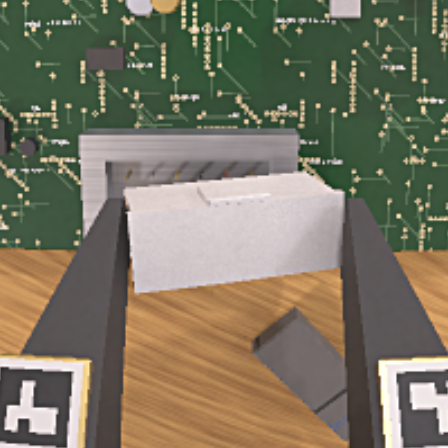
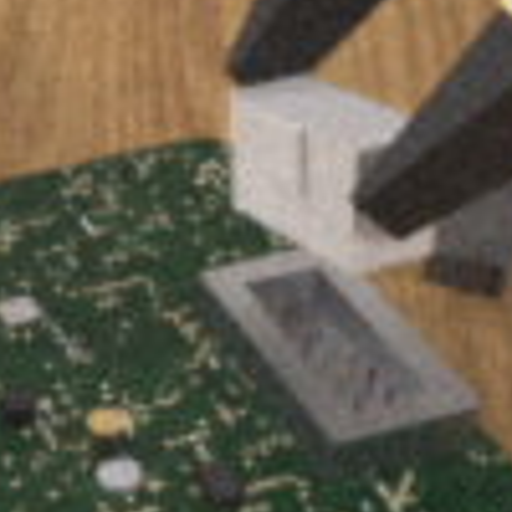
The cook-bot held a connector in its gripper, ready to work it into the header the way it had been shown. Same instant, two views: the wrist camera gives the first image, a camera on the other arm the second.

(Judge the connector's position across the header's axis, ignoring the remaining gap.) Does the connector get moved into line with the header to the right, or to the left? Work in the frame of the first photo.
left
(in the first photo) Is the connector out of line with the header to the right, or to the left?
right
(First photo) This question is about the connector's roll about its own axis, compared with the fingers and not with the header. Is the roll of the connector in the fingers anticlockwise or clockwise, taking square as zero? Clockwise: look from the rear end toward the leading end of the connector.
anticlockwise
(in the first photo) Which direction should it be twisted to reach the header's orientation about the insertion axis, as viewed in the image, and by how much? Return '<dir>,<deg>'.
clockwise,2
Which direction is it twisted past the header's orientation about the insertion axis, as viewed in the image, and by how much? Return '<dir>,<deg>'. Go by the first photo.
counterclockwise,2
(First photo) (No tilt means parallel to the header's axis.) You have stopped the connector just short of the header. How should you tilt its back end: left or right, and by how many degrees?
Left, 13°
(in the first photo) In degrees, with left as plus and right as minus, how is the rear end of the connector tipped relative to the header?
-13°
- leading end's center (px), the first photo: [218, 212]
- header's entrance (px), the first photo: [188, 191]
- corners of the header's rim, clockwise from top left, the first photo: [105, 160], [272, 160], [271, 222], [108, 221]
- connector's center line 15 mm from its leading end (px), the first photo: [234, 234]
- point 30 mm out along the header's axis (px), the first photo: [177, 230]
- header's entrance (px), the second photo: [333, 335]
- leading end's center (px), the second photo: [326, 229]
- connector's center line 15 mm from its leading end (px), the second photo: [328, 142]
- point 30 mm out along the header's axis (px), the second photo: [359, 183]
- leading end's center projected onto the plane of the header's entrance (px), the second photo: [313, 310]
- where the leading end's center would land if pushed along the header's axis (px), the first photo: [220, 192]
